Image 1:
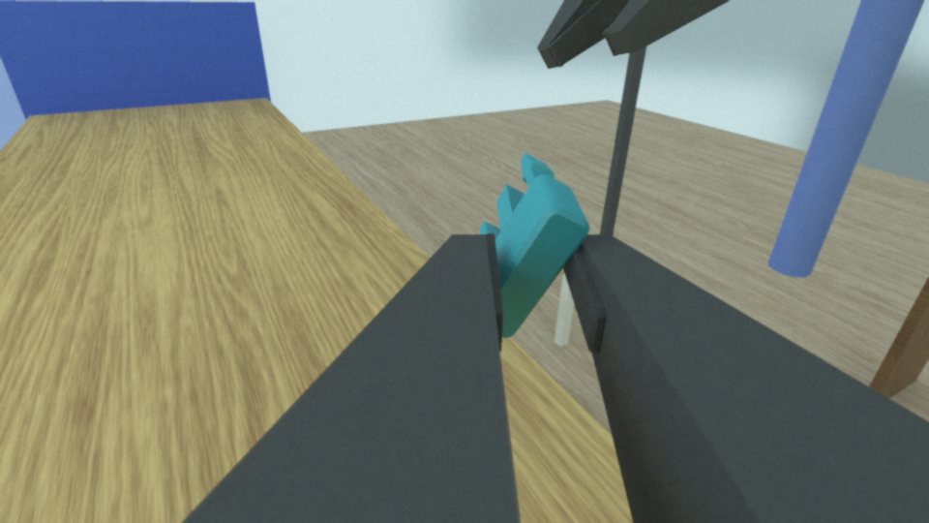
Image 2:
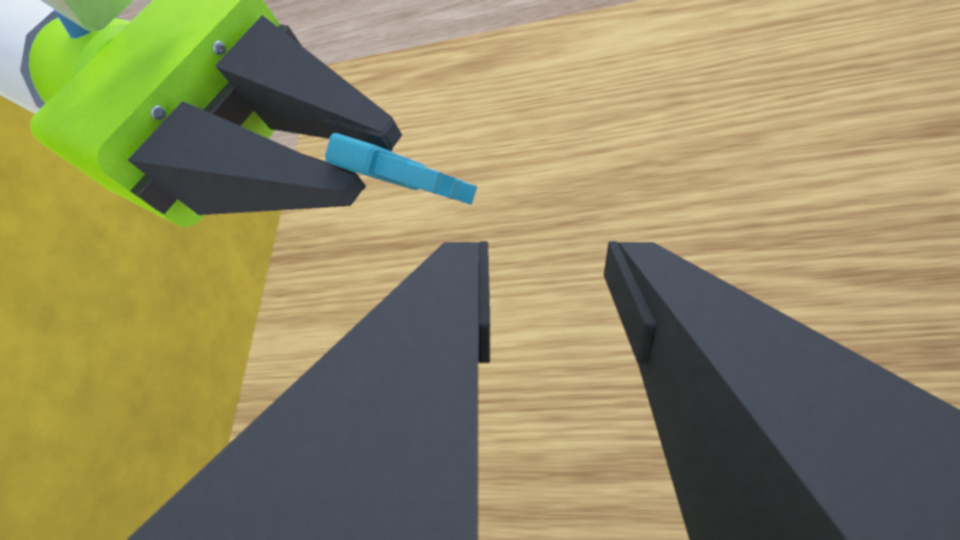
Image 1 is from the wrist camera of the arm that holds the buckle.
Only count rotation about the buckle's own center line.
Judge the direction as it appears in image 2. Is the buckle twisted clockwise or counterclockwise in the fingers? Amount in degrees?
28 degrees counterclockwise
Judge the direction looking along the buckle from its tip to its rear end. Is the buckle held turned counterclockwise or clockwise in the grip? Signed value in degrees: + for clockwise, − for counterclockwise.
-28
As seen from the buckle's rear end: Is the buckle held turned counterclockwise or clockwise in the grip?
Clockwise
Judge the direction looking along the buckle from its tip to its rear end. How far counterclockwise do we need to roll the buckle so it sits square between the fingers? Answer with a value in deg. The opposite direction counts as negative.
-28
